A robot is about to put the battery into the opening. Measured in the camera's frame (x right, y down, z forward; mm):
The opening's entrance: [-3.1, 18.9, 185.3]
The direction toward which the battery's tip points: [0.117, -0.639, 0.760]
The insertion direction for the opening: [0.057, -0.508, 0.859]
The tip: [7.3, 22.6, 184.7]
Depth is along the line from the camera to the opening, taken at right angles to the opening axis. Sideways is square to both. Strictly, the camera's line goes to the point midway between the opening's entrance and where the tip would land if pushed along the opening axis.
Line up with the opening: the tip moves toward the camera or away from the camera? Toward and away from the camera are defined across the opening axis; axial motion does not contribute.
Toward
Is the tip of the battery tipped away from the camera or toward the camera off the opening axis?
Toward
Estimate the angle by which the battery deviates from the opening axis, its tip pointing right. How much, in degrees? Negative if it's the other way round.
3
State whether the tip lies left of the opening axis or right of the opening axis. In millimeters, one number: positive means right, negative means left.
11
